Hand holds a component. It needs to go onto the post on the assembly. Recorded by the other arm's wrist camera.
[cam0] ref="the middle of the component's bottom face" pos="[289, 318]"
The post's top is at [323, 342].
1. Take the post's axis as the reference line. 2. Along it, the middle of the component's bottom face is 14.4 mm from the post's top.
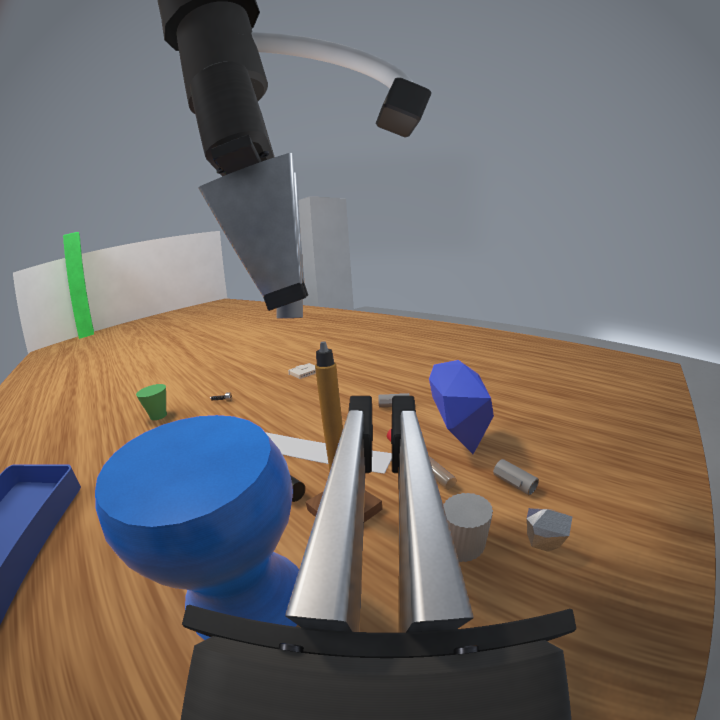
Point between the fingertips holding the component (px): [289, 302]
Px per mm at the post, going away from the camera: 0.5
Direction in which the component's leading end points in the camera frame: [0.01, 0.99, 0.12]
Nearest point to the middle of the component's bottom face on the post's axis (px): [320, 315]

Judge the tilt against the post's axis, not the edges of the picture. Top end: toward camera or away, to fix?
toward

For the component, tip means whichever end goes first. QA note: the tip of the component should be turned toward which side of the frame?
Right

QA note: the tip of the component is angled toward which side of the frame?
Left
